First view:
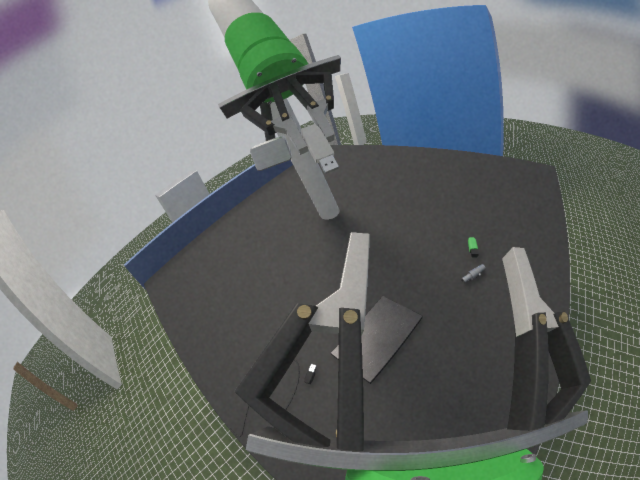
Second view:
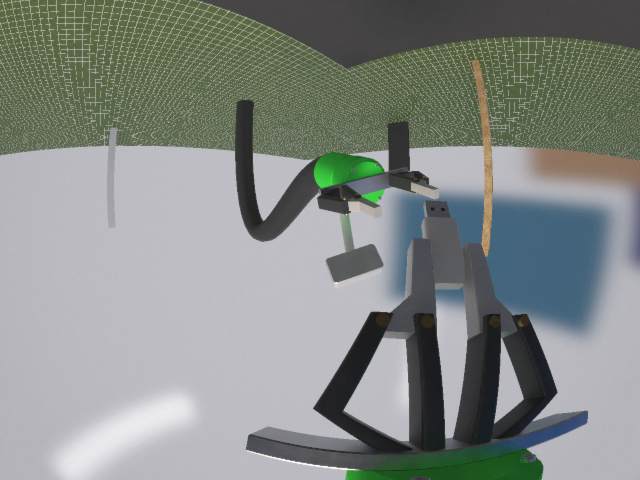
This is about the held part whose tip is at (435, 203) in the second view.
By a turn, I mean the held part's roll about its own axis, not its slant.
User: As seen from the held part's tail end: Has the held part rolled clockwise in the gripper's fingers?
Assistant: no
